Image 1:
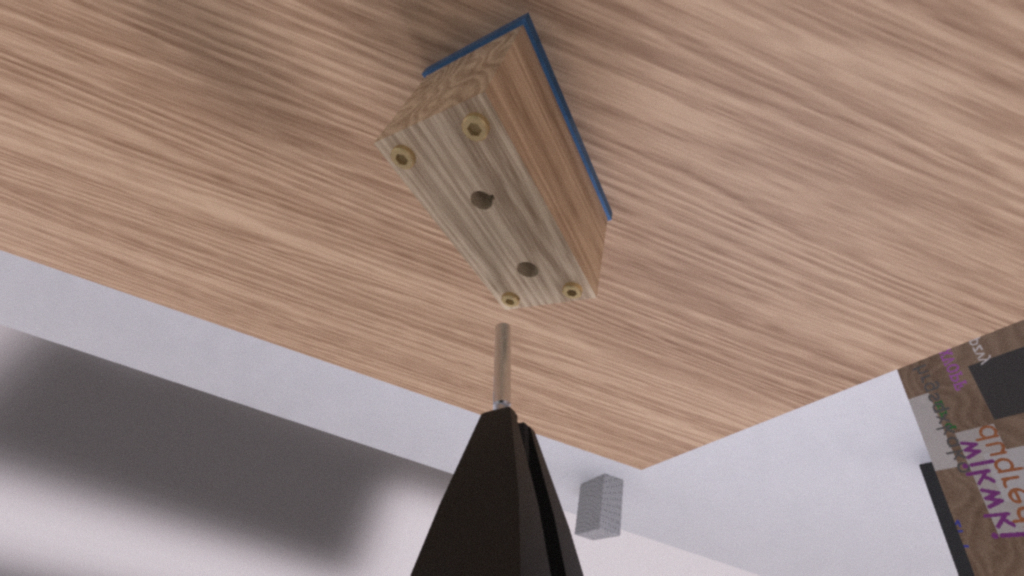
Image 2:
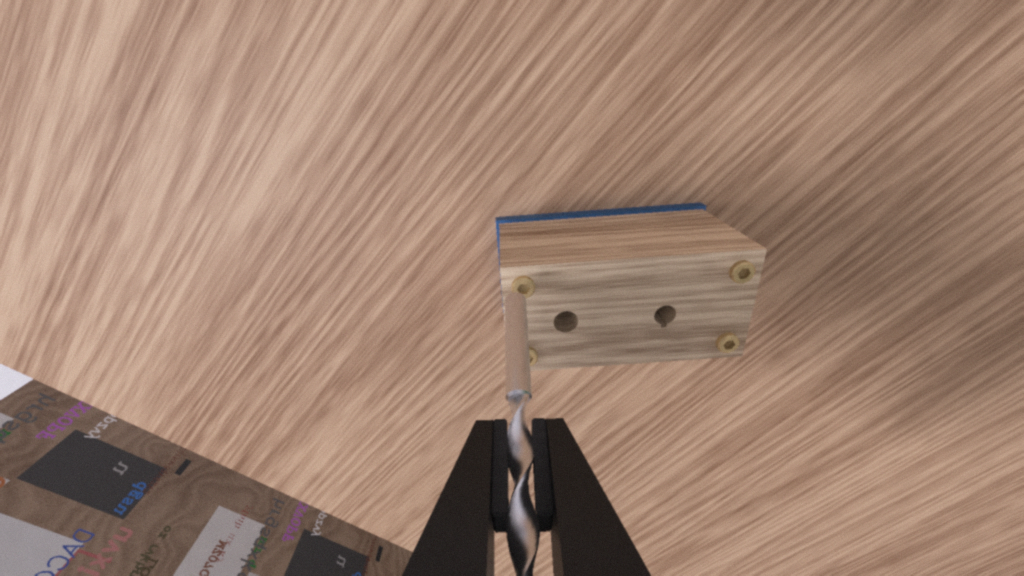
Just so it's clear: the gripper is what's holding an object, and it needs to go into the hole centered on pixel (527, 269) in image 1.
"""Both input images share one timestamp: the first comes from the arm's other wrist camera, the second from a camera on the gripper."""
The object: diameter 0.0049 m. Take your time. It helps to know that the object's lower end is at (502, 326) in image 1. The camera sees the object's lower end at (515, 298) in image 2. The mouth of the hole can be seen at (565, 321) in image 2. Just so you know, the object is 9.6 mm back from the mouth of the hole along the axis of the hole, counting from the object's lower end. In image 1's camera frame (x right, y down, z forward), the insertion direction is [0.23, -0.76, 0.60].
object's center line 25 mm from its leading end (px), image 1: (502, 398)
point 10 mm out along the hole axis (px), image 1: (520, 296)
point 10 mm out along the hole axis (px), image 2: (572, 343)
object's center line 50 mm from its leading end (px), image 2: (523, 538)
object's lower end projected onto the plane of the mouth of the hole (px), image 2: (514, 280)
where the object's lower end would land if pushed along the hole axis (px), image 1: (510, 302)
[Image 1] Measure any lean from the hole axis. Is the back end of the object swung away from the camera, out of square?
No
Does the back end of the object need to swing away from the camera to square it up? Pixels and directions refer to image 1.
Yes
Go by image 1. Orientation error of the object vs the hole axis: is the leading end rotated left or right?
left
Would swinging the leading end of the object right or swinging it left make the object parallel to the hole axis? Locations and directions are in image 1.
right
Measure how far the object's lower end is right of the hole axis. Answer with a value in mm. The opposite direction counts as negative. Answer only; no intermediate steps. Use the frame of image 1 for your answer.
-2.3
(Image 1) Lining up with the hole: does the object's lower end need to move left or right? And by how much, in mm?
right, 2.3 mm
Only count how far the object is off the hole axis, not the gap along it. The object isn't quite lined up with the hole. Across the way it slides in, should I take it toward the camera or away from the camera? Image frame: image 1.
toward
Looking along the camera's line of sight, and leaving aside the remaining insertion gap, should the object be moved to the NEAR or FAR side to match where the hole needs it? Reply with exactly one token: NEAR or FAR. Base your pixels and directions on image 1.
NEAR
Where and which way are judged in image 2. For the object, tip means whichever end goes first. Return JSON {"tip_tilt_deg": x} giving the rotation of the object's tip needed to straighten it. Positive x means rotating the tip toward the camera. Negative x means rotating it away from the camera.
{"tip_tilt_deg": -14.0}
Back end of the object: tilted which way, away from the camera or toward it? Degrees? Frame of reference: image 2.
Away from the camera, 14.0°
